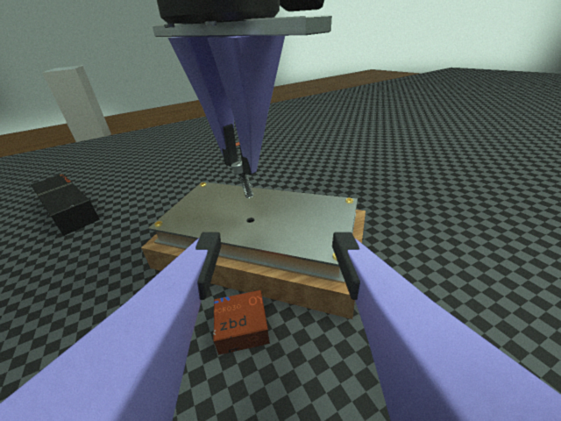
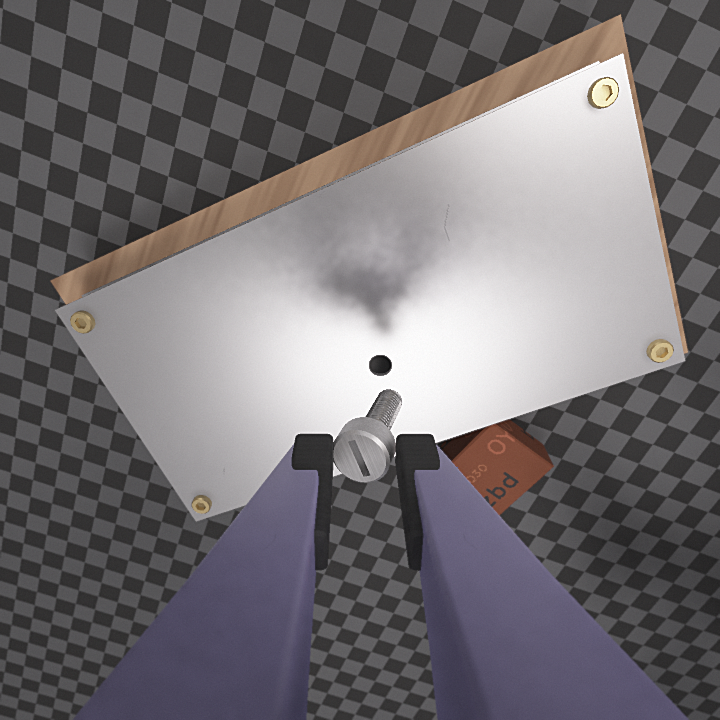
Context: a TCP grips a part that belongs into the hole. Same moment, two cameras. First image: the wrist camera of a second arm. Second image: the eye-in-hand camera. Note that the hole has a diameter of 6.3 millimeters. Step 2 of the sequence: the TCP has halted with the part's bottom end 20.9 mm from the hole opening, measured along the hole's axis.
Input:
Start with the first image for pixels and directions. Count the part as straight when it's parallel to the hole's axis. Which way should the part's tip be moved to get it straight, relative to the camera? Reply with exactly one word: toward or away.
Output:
away
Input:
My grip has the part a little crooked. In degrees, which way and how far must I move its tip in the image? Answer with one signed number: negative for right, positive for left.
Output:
8°
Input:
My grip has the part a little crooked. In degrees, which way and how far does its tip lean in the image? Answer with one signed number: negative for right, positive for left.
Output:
-8°
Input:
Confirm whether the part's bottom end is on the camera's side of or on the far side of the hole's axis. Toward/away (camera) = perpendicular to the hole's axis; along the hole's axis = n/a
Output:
Camera's side
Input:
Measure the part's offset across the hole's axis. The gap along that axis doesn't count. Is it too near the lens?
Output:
Yes
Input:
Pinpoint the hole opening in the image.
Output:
(250, 220)
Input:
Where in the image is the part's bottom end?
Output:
(249, 196)
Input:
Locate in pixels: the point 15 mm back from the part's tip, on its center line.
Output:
(243, 176)
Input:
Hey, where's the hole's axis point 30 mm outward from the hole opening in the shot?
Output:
(245, 184)
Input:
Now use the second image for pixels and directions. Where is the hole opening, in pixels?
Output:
(380, 365)
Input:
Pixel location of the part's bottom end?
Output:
(390, 400)
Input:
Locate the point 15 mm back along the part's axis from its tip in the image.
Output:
(372, 432)
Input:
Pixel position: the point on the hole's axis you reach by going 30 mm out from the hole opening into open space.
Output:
(379, 422)
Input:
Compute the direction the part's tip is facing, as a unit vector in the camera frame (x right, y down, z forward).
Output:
[0.29, -0.39, 0.88]
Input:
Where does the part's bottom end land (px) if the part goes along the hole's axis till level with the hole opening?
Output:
(389, 363)
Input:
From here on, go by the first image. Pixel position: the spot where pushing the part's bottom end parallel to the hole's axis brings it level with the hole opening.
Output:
(253, 220)
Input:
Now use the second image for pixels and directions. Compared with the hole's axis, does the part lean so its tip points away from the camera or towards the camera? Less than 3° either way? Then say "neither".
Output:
neither
